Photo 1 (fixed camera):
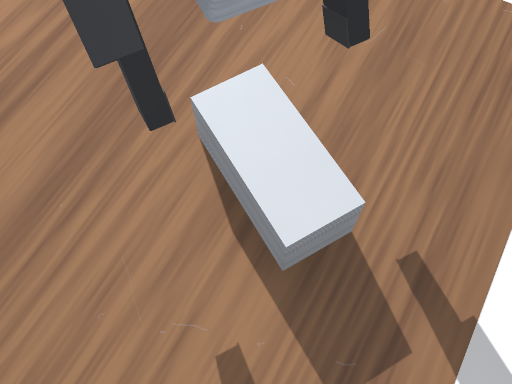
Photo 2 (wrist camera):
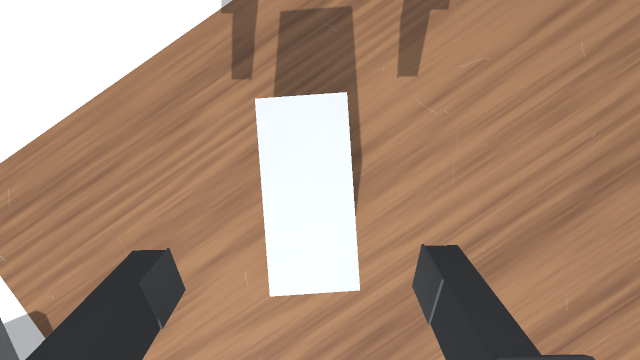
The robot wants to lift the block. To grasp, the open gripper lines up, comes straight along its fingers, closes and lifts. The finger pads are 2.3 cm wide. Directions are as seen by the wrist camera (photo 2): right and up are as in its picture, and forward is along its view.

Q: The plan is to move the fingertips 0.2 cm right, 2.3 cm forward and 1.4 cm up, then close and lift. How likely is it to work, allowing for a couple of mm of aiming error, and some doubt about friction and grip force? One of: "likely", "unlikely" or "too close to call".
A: too close to call
